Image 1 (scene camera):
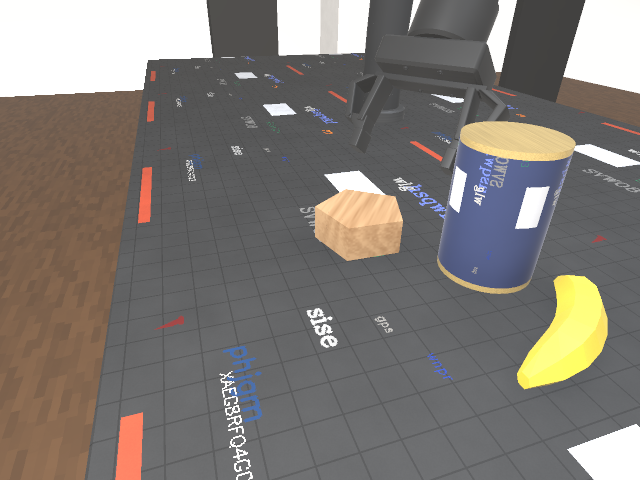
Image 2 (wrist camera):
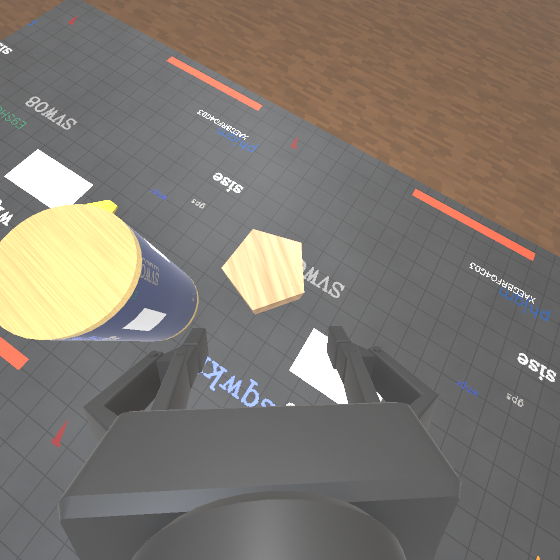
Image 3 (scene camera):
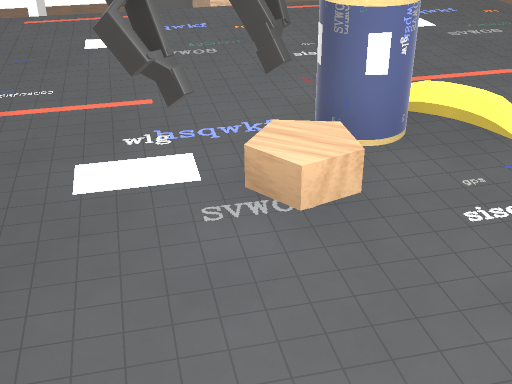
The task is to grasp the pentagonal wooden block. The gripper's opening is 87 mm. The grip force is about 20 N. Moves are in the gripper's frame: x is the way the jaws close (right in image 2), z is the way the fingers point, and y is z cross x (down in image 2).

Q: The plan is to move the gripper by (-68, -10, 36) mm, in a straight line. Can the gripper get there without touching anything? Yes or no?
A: No
